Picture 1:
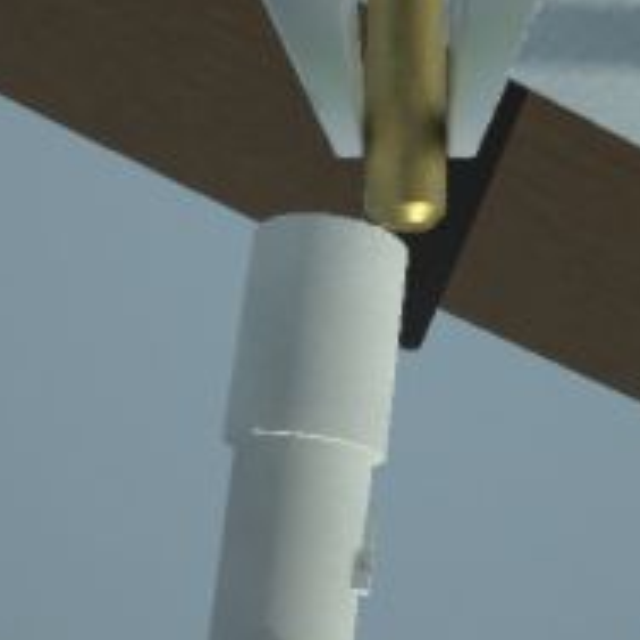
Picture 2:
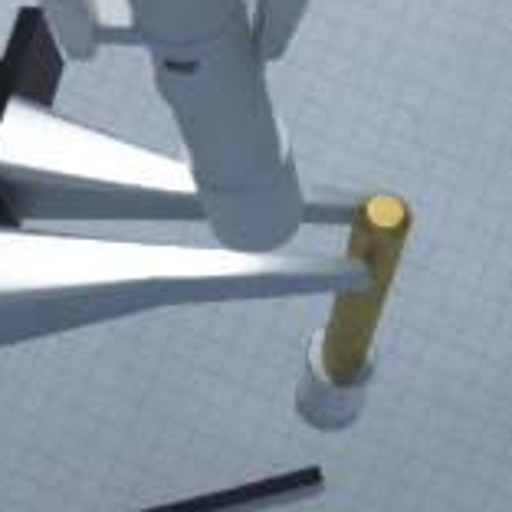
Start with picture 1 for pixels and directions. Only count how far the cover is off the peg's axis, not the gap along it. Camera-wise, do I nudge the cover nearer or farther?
farther
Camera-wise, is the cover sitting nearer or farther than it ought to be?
nearer
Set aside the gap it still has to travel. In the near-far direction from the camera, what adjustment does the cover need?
Move it farther from the camera.
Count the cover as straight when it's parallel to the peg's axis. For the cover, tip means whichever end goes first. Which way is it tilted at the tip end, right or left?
right
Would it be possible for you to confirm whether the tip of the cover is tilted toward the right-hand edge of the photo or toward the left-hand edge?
It is tilted toward the right-hand edge.
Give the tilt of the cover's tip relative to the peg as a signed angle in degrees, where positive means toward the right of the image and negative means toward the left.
+6°
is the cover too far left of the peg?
yes
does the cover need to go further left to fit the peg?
no
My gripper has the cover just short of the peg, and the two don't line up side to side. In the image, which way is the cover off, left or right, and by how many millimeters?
Left, 9 mm
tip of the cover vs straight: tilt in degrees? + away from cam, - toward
+10°
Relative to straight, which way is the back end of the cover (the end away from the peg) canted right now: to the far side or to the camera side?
Camera side
